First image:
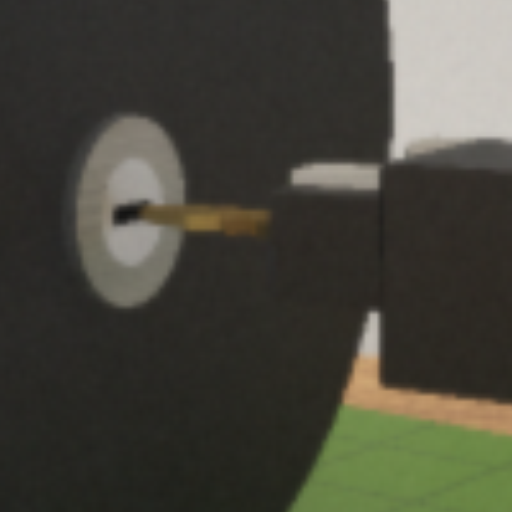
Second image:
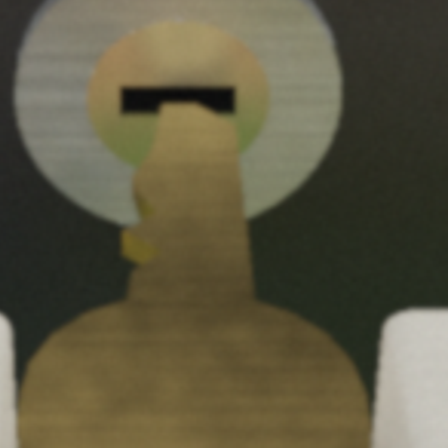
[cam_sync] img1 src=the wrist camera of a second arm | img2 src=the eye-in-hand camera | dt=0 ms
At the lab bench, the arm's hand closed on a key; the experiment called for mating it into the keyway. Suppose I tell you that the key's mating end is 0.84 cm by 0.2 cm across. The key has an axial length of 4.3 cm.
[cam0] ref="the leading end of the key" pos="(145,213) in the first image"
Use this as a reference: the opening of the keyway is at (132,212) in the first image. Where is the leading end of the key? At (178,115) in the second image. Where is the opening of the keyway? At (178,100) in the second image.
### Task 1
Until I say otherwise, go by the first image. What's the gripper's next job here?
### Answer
It's lined up and straight, so guide it straight in.
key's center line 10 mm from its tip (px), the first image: (206,219)
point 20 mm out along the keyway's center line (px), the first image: (256,223)
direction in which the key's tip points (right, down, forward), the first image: [-0.85, -0.18, 0.50]
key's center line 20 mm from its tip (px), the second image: (186,284)
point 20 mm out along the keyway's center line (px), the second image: (185,263)
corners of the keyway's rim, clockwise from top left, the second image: (120,85), (236,85), (235,115), (120,115)
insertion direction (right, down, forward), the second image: [0.00, -0.46, 0.89]
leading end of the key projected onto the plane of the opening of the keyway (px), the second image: (178,100)
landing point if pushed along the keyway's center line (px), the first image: (132,212)
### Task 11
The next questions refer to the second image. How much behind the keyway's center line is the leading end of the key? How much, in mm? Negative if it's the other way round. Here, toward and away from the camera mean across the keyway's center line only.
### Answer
0.0
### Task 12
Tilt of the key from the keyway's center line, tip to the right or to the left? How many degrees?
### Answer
0°
